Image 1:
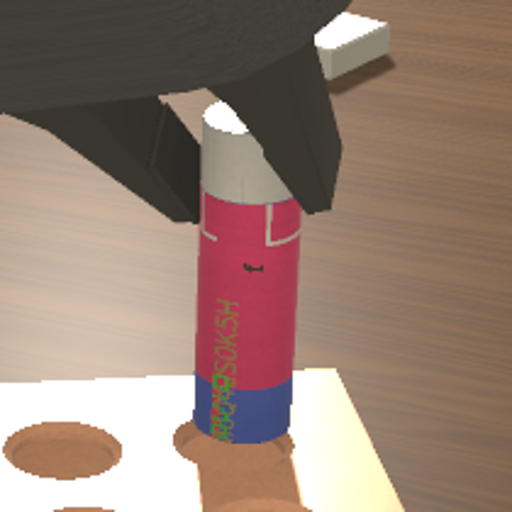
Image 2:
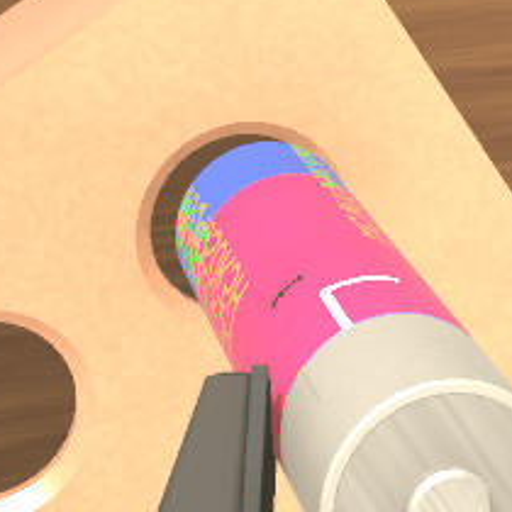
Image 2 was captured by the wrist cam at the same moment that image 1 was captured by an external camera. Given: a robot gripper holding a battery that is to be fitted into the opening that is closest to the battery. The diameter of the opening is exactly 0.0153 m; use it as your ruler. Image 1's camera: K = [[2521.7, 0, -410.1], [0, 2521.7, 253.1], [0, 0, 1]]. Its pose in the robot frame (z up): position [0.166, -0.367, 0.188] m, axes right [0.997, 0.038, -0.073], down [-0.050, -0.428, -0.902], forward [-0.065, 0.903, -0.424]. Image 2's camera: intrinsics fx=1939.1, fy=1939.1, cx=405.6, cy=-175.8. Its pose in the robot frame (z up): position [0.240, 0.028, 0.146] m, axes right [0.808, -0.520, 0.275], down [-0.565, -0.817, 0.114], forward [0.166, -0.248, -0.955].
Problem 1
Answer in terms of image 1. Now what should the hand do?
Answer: Move the battery 0.12 cm to the left and 0.07 cm toward the viewer. Then guide it straight in.
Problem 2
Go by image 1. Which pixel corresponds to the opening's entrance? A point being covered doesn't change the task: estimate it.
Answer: [232, 442]
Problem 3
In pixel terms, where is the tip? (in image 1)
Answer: [241, 422]
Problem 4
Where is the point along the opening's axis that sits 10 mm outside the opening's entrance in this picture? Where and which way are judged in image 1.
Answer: [235, 383]
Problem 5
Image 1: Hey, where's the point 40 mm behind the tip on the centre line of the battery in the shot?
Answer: [251, 178]
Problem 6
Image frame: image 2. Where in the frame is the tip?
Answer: [262, 226]
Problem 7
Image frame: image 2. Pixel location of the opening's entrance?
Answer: [245, 228]
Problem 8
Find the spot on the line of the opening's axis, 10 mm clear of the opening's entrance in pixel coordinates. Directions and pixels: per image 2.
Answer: [270, 269]
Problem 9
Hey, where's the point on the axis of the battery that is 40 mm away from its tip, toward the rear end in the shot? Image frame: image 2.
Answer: [396, 431]
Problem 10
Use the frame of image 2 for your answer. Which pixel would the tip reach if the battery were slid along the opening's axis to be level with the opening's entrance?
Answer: [254, 214]
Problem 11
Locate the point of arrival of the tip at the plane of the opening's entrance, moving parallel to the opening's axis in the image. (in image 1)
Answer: [240, 440]
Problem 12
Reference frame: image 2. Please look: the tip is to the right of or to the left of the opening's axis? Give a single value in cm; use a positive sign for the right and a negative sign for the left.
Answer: 0.08
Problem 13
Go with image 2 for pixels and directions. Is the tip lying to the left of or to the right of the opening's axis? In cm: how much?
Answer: Right, 0.08 cm
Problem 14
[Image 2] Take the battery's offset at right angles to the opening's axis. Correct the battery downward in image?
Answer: Yes
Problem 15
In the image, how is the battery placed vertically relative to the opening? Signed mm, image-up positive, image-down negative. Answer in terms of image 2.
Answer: +1.1 mm
